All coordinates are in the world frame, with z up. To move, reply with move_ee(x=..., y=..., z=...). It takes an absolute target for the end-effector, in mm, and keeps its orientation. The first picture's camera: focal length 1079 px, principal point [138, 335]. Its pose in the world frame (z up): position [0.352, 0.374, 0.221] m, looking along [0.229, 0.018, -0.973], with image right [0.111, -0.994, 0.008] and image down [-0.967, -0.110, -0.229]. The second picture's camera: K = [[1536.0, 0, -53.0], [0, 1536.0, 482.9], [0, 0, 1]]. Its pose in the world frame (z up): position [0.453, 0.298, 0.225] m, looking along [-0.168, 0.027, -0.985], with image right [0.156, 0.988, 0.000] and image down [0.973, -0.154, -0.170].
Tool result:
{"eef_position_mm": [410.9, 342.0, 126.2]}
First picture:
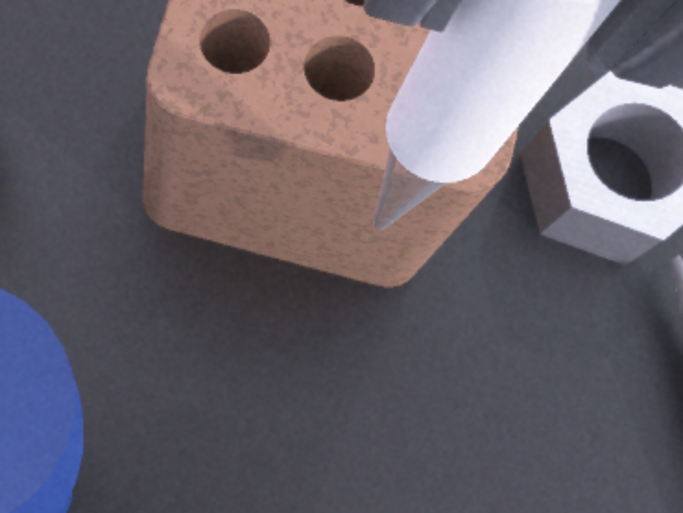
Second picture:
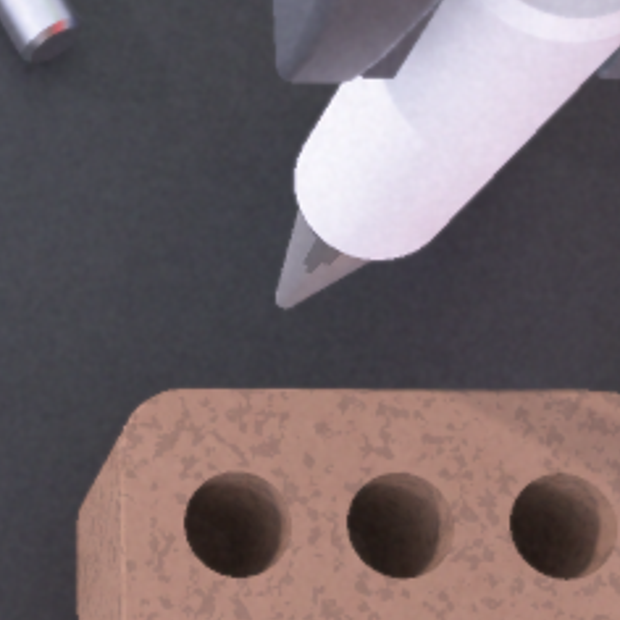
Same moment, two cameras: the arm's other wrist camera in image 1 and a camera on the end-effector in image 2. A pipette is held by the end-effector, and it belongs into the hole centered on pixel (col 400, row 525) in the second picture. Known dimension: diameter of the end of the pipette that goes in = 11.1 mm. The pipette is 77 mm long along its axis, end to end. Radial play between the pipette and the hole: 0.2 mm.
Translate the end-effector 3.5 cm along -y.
move_ee(x=410.9, y=307.0, z=126.2)
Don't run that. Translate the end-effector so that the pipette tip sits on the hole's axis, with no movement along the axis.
move_ee(x=437.1, y=349.8, z=126.2)
